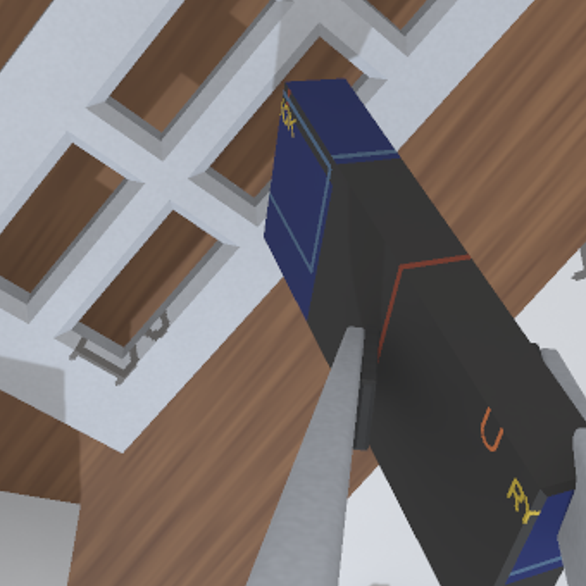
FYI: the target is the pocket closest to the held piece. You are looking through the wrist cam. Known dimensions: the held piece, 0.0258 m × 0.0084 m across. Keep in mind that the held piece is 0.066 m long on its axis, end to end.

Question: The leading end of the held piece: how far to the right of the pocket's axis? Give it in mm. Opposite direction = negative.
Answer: 1.2
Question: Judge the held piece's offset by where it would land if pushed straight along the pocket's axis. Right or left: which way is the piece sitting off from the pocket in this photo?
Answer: right
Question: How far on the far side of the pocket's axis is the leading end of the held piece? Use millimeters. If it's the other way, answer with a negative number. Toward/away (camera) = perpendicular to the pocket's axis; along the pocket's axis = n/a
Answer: -0.2
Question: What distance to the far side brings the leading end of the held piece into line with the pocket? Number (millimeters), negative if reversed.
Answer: 0.2
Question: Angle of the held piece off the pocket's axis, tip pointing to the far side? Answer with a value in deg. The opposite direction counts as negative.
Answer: -17
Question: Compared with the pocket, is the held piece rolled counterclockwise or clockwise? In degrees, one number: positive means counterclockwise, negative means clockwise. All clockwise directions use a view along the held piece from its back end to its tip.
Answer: 35
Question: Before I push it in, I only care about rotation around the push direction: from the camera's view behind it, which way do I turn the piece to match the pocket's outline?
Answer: Clockwise
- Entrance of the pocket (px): (286, 129)
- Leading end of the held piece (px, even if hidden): (300, 158)
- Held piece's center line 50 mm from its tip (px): (464, 434)
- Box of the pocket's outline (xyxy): [204, 39, 370, 212]
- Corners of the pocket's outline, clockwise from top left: (320, 39), (370, 81), (255, 212), (204, 176)
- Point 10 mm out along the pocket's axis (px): (291, 155)
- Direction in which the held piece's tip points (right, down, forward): [-0.42, -0.66, 0.63]
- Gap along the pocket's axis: 12.4 mm
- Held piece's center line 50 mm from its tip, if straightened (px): (341, 362)
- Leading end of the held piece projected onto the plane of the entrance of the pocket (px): (294, 126)
